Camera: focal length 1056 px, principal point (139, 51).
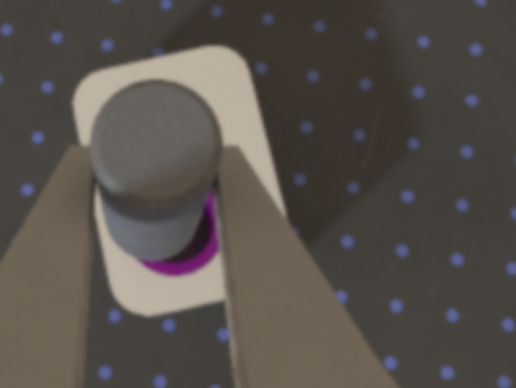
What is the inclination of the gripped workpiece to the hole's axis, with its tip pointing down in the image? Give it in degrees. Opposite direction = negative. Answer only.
3
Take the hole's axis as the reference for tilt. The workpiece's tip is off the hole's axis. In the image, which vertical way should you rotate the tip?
Up
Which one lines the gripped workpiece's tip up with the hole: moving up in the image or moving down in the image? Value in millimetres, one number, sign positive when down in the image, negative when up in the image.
-5
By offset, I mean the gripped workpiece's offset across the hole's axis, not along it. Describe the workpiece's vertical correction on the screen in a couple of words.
Move it up
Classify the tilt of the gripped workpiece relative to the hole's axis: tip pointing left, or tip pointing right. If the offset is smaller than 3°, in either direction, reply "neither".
neither
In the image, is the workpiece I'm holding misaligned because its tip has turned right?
No
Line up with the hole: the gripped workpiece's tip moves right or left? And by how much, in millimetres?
4 mm right
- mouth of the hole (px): (174, 223)
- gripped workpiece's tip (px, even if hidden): (151, 214)
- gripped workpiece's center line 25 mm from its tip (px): (152, 192)
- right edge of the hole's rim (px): (213, 223)
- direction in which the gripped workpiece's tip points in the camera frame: [0.00, 0.30, 0.95]
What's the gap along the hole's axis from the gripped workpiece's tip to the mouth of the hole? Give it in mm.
Hard to tell when looking along the axis: about 54 to 83 mm. A side view would help.
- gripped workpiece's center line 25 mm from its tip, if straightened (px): (147, 199)
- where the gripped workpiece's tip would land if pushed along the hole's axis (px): (158, 242)
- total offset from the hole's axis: 7 mm
